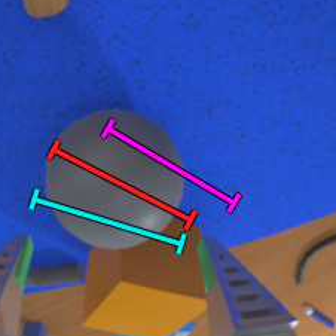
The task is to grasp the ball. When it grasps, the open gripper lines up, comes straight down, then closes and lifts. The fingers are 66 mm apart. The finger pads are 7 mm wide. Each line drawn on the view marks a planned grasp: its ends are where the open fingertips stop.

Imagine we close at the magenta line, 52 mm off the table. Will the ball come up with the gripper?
No.
